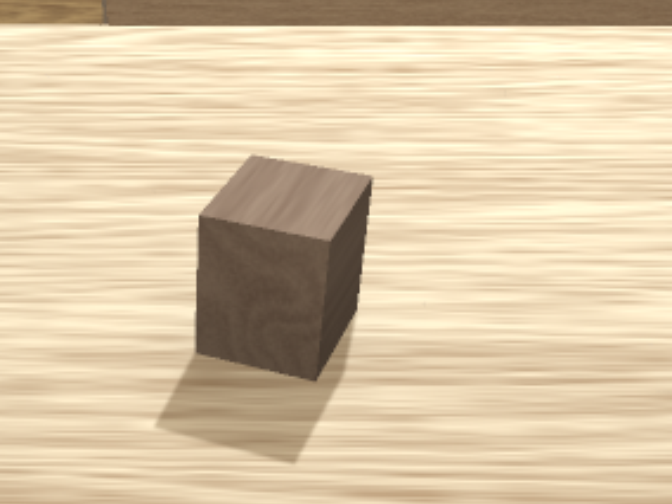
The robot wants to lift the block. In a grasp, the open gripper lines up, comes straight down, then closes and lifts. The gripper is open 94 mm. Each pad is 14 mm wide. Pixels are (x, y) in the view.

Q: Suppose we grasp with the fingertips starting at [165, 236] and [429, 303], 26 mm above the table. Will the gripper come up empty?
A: No.
